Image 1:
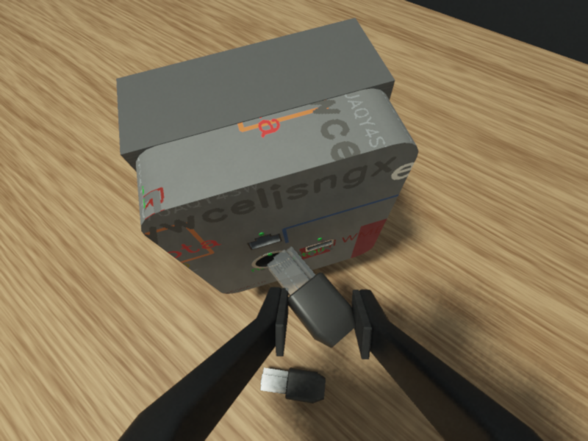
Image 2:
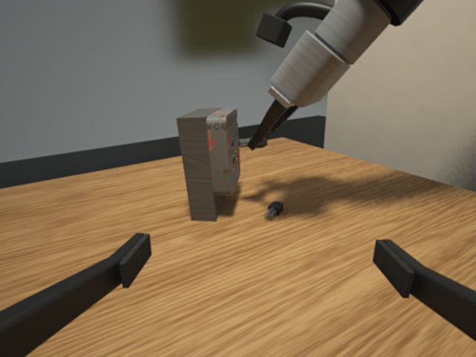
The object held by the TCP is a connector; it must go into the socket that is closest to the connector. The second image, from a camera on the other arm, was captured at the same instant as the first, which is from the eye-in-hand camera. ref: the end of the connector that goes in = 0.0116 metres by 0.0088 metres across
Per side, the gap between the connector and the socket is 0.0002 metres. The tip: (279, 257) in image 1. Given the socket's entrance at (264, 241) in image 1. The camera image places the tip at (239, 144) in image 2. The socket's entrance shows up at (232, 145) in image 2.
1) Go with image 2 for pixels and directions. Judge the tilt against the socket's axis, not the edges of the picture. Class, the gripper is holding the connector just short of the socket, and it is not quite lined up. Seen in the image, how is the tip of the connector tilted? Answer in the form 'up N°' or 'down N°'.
down 5°
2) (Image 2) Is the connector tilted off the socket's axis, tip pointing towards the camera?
yes
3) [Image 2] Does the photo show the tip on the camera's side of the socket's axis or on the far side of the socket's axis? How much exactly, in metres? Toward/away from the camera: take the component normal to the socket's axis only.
0.004 m to the far side
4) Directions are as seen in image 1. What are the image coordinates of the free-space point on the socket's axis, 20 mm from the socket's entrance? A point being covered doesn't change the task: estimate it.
(278, 289)
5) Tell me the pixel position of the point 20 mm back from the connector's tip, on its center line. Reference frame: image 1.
(312, 298)
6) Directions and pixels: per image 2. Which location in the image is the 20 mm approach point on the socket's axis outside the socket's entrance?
(247, 145)
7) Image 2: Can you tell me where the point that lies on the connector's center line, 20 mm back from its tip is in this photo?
(254, 142)
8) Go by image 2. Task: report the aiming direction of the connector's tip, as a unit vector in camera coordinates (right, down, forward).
[-0.97, 0.13, -0.20]
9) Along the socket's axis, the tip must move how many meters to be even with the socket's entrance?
0.008 m
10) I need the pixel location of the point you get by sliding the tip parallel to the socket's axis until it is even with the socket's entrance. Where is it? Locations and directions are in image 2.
(233, 144)
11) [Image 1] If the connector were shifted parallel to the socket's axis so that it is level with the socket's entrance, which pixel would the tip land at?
(274, 238)
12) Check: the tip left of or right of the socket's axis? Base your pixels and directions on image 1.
right
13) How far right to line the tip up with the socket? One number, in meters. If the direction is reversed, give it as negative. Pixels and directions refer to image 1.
-0.004
